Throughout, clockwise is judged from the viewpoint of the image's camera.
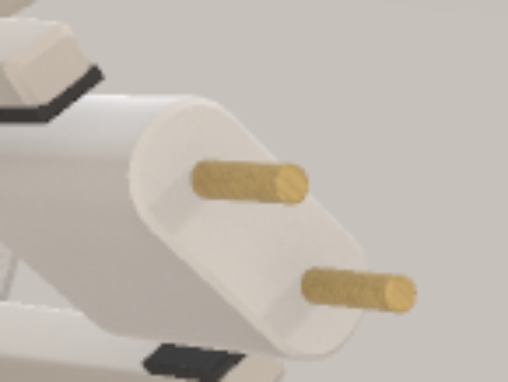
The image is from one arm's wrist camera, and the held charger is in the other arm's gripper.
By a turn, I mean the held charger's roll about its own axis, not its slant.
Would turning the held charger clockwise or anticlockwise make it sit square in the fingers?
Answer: Clockwise
